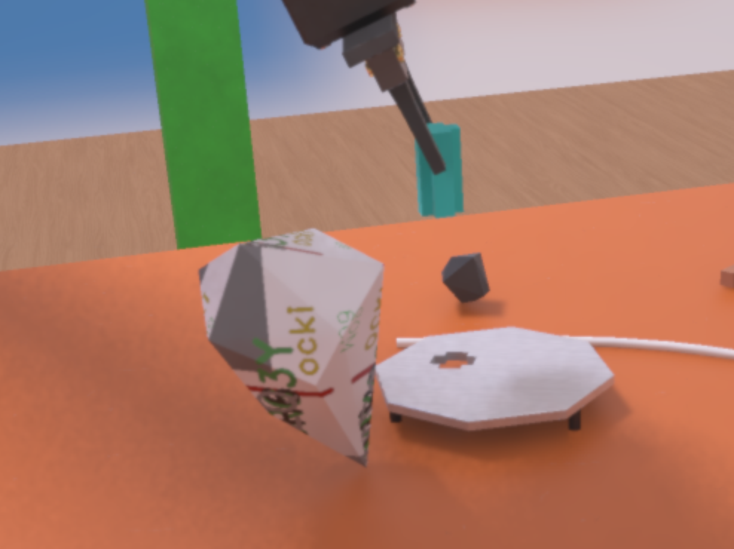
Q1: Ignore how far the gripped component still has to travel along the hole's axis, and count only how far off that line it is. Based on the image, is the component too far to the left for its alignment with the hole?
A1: Yes
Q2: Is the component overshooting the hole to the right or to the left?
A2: left
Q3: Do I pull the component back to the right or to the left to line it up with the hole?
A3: right
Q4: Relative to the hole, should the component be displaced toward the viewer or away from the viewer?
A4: Away from the viewer
